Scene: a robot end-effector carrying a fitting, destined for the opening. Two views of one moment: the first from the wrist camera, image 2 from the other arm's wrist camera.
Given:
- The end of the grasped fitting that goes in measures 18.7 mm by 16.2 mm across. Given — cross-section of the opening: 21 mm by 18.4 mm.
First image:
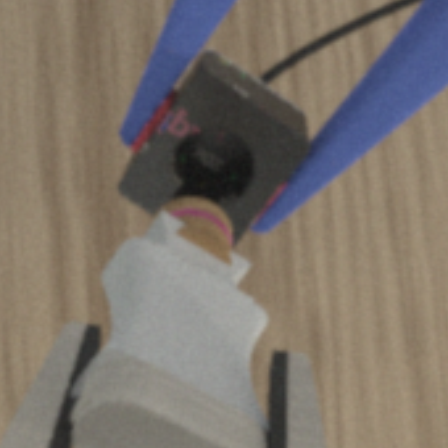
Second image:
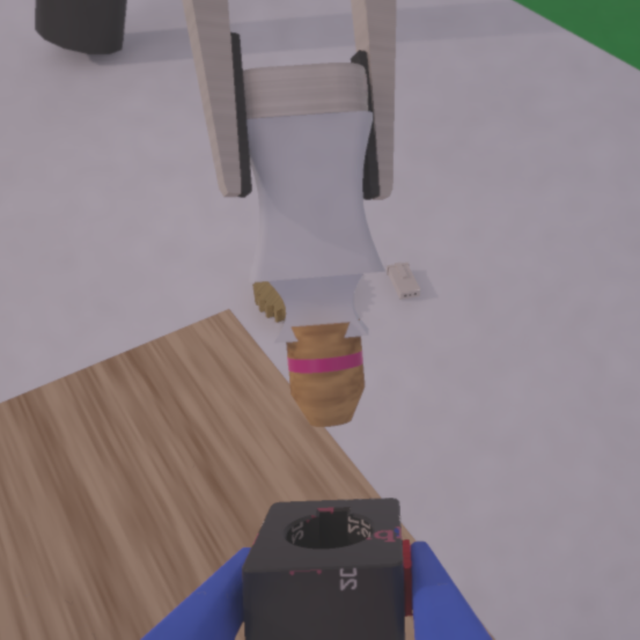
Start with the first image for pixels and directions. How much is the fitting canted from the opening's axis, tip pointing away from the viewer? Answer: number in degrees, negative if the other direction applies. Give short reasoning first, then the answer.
Tip at (192, 219)
50 mm back along its center line: (179, 360)
If it were straight, that would be at (165, 352)
The difference has a component of 5.5 px away from the viewer
At about 5.47 px/mm, that's 5.5 / 5.47 = 1.0 mm
Its rear end leans asin(1.0 / 50) = 1° that way, so its tip points toward the viewer
Answer: -1

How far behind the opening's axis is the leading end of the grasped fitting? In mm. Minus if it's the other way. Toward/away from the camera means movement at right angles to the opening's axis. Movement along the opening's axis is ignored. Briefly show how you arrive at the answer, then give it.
The first image: tip at (192, 219), opening at (212, 168)
The second image: tip at (330, 421), opening at (329, 529)
Let g be the gap along the axis, d the offset away from the first image's camera, and s the offset to the right in the first image
s ≈ -2.3 mm
In the first image it looks 10.9 mm out along the axis: 0.35 g + 0.93 d + 0.02 s = 10.9
In the second image it looks 22.1 mm out along the axis: 0.93 g + 0.36 d - 0.12 s = 22.1
Solving: g = 22.1 mm, d = 3.4 mm
Answer: +3.4

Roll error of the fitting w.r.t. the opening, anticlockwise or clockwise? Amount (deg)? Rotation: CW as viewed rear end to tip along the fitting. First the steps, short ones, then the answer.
Across its tip, its midline runs from (173, 208) to (210, 230)
Matched to the opening, that would run from (173, 208) to (210, 231)
So it's rolled about 1° anticlockwise
Answer: 1 degree anticlockwise

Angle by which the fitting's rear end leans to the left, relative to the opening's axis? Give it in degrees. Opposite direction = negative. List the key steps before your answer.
Tip at (192, 219)
50 mm back along its center line: (179, 360)
If it were straight, that would be at (165, 352)
The difference has a component of 15.5 px to the right
At about 6.6 px/mm, that's 15.5 / 6.6 = 2.3 mm
Its rear end leans asin(2.3 / 50) = 3° that way, so its tip points to the left
Answer: -3

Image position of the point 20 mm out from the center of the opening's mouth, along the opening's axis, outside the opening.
(206, 203)

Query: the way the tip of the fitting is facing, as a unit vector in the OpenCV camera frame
[0.04, -0.36, 0.93]

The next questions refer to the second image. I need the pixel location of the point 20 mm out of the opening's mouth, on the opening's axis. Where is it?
(326, 436)

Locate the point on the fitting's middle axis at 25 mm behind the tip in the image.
(321, 307)

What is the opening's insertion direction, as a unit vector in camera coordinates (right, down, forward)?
[0.03, 1.00, 0.06]

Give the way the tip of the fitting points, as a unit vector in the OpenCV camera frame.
[0.08, 1.00, 0.06]

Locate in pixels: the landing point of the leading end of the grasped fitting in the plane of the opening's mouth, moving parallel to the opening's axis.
(334, 522)

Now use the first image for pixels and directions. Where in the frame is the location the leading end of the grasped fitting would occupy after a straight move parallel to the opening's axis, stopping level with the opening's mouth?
(200, 179)
